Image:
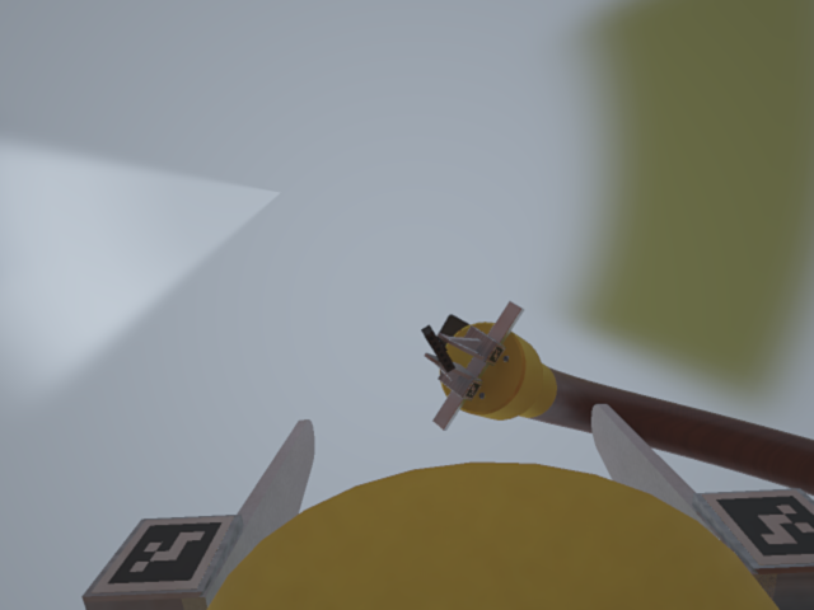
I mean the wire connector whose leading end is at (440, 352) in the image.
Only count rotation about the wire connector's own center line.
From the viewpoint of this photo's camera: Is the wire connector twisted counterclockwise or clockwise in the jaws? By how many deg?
26° clockwise
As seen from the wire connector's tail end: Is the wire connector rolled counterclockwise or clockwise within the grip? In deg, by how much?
26° counterclockwise
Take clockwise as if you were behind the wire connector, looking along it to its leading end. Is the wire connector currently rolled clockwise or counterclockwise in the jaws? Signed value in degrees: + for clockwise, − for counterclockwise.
-26
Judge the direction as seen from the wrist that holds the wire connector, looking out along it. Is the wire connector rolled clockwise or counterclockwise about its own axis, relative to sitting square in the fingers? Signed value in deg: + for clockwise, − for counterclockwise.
-26
